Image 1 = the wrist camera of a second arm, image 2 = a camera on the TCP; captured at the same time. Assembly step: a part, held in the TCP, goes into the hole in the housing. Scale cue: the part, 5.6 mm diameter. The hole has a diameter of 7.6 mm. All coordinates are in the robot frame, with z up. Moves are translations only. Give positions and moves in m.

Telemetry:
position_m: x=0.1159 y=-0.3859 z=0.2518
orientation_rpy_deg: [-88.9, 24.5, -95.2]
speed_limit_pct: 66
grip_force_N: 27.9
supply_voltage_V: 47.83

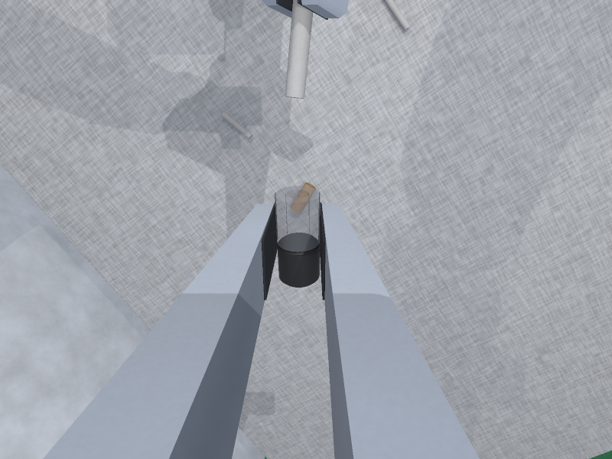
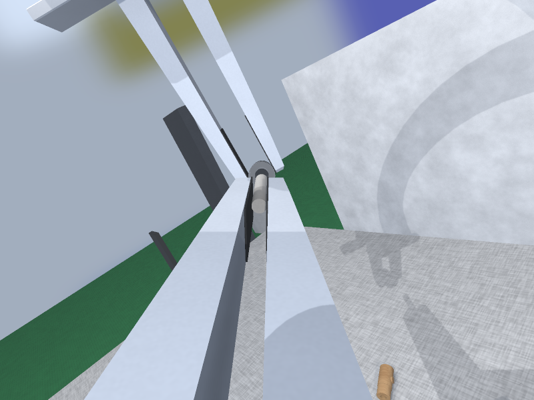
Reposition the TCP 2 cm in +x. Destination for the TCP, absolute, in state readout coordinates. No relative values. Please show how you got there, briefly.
Now at x=0.1159 y=-0.3859 z=0.2518
Move by x=0.0200 y=0.0000 z=0.0000
x: 0.1159 + 0.0200 = 0.1359
y: -0.3859 + 0.0000 = -0.3859
z: 0.2518 + 0.0000 = 0.2518
Answer: x=0.1359 y=-0.3859 z=0.2518
